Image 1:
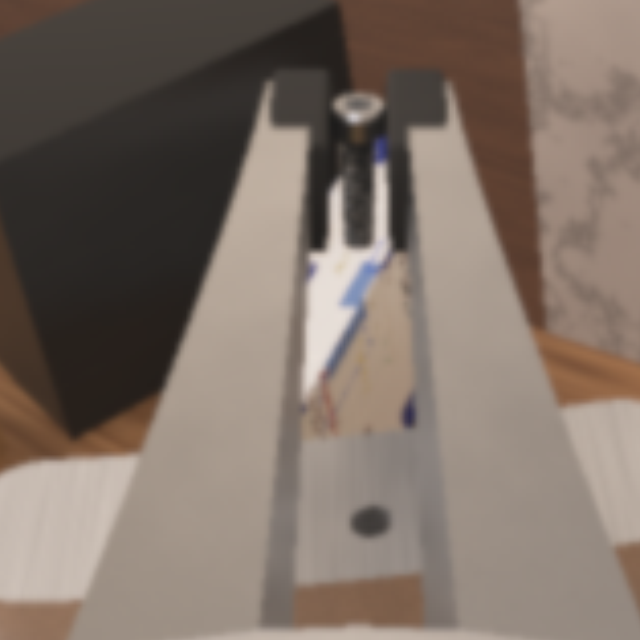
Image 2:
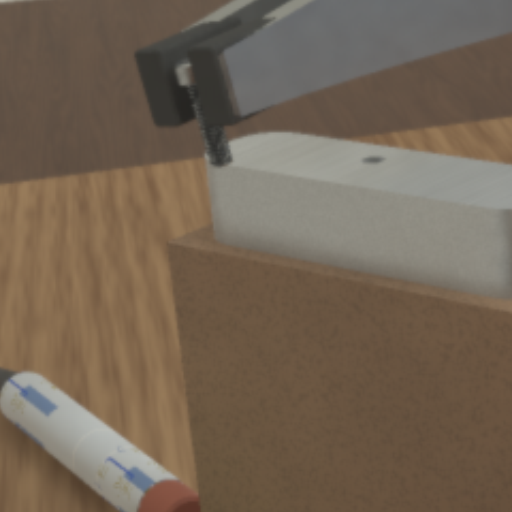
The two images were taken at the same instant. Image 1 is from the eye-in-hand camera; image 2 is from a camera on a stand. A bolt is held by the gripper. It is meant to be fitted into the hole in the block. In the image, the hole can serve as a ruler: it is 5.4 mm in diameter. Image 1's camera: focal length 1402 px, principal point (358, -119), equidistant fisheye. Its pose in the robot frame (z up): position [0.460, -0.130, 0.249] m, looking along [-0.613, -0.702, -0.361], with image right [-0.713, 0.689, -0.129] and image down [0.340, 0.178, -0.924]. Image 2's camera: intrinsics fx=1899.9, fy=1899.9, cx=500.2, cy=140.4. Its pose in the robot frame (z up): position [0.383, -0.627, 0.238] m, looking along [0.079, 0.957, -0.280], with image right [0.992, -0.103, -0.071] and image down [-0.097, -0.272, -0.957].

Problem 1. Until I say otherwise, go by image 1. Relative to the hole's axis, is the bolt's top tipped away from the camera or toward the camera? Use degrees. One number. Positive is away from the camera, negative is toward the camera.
+4

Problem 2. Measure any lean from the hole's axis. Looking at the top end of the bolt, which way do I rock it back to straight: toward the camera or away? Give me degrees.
Toward the camera, 4°

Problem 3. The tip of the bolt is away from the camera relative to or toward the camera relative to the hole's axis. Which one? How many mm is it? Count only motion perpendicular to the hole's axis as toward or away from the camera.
43.7 mm away

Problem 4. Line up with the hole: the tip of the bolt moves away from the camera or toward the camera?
toward

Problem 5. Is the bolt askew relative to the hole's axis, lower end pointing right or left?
left

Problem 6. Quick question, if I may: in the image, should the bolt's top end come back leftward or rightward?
It should come back 8° leftward.

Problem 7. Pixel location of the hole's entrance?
(371, 521)

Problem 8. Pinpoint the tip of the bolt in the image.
(358, 242)

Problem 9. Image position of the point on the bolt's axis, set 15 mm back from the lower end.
(358, 150)

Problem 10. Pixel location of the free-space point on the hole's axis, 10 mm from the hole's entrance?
(361, 466)

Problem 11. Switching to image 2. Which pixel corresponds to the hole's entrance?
(372, 160)

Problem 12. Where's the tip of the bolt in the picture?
(221, 164)

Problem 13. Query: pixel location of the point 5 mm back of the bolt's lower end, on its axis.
(215, 140)

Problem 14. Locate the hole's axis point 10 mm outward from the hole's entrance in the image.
(368, 116)

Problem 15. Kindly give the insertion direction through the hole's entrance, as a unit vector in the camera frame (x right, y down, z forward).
[0.07, 0.96, 0.28]

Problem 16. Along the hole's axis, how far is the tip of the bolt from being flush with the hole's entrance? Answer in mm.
11.6 mm

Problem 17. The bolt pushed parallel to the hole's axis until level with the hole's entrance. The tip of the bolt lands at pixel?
(228, 218)

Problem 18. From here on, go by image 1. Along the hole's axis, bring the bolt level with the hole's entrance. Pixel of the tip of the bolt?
(368, 304)
